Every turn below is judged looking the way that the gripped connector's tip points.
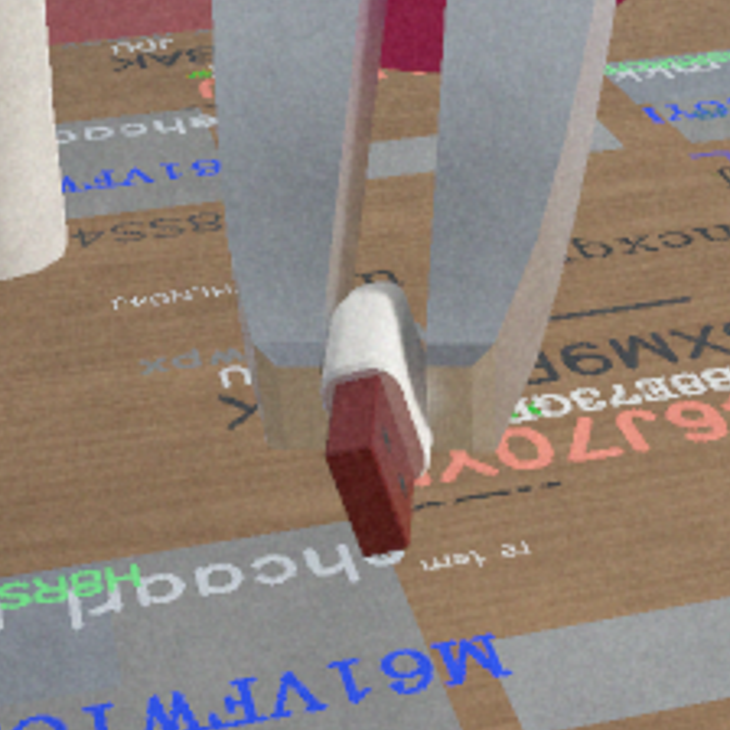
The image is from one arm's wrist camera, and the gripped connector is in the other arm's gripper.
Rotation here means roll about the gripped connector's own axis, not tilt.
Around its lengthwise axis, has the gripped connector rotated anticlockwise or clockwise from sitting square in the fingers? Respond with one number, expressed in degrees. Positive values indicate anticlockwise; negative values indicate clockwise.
-15
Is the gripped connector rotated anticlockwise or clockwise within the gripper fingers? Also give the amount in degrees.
clockwise, 15°
